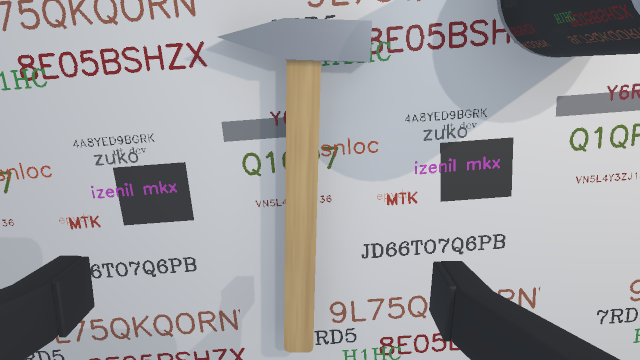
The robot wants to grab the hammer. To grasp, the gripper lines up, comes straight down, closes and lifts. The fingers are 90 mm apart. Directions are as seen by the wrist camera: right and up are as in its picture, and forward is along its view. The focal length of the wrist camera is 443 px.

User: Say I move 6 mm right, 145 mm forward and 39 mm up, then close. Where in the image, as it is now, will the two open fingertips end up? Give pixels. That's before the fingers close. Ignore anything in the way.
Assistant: [228, 159] and [380, 161]

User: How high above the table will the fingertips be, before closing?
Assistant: 9 mm

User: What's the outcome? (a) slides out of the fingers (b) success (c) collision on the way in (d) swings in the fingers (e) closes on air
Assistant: b
